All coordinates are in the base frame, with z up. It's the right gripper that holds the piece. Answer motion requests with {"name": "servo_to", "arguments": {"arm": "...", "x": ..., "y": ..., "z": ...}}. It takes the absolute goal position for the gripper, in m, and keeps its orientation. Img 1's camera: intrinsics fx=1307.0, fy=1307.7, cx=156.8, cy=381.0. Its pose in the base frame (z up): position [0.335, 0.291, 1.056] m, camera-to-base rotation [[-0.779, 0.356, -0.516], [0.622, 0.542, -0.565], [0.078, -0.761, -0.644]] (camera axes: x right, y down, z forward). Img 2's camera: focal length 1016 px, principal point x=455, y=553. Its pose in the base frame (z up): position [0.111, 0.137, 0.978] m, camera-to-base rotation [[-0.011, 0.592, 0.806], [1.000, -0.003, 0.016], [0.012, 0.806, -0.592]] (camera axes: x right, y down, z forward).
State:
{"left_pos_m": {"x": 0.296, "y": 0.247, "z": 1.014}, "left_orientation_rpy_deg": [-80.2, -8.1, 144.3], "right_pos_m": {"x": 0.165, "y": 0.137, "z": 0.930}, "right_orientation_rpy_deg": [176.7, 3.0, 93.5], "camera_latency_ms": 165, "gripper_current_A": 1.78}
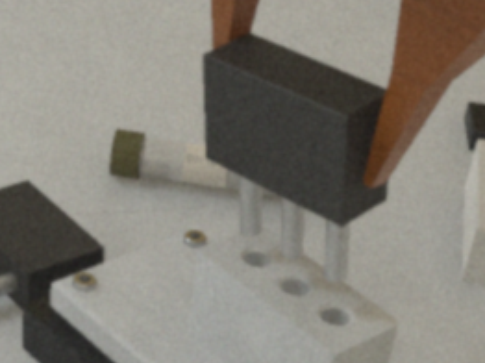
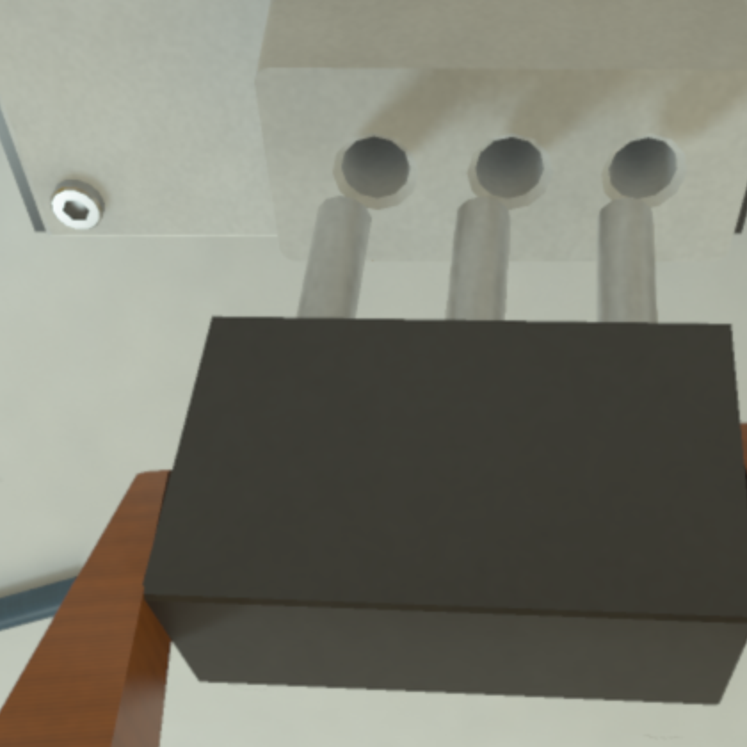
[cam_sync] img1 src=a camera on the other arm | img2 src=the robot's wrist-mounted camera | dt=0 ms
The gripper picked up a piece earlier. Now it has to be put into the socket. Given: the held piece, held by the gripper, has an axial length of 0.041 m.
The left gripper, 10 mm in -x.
{"name": "servo_to", "arguments": {"arm": "left", "x": 0.286, "y": 0.247, "z": 1.014}}
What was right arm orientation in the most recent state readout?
[176.7, 3.0, 93.5]
